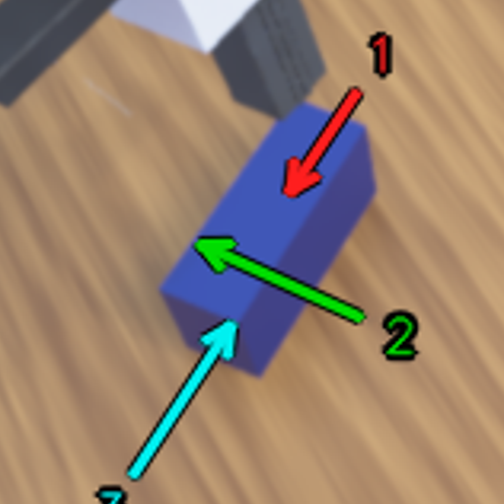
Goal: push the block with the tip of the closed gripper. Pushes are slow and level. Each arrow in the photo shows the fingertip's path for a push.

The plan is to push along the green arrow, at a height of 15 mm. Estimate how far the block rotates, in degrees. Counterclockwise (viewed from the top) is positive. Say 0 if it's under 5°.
-55
